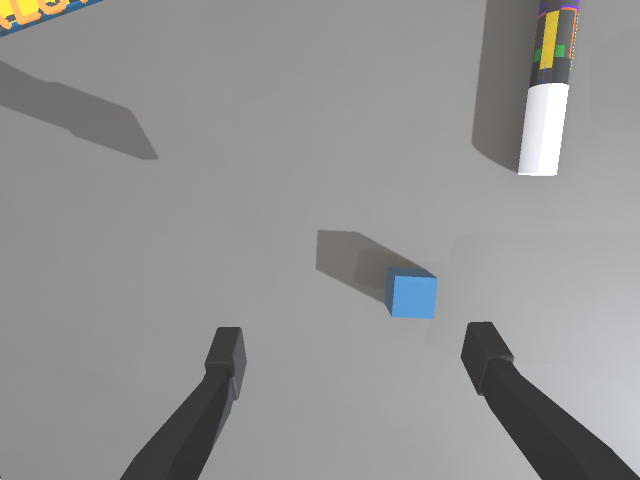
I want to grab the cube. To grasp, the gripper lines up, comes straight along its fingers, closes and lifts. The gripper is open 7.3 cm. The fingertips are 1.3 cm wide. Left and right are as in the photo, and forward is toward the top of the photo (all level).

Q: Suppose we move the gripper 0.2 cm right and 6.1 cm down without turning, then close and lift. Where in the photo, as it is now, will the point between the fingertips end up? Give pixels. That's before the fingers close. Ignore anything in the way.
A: (346, 291)

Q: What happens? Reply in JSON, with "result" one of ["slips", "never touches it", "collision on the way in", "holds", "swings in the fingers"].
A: {"result": "collision on the way in"}
